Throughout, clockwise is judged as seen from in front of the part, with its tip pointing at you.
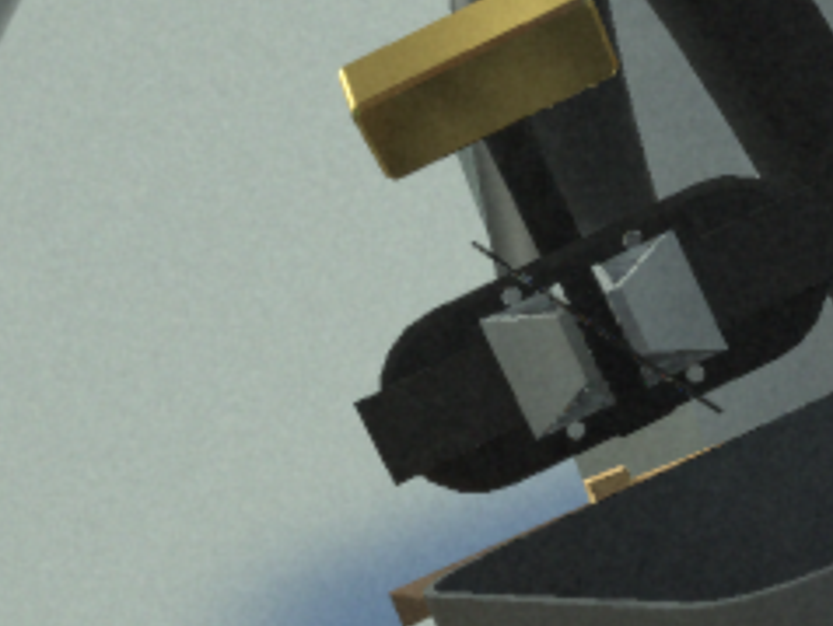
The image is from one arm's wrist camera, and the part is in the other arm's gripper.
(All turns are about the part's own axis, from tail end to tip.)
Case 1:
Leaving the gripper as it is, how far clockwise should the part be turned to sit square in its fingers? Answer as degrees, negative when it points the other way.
30
